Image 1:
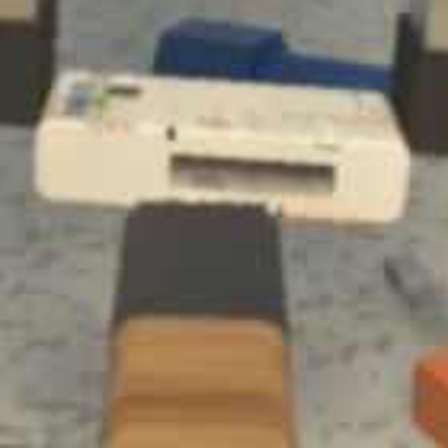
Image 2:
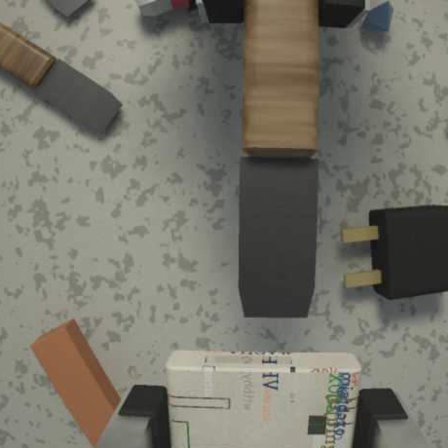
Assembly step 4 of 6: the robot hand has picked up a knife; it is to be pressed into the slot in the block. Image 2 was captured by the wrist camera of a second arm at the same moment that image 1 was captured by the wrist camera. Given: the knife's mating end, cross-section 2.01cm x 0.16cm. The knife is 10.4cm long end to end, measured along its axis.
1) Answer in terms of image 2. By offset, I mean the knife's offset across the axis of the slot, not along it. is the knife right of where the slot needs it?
yes
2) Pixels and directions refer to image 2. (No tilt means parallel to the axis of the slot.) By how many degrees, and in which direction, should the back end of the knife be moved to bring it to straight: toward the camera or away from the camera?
3°, toward the camera
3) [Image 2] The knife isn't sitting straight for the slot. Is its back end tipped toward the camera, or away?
Away
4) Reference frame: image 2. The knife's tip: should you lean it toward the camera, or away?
away
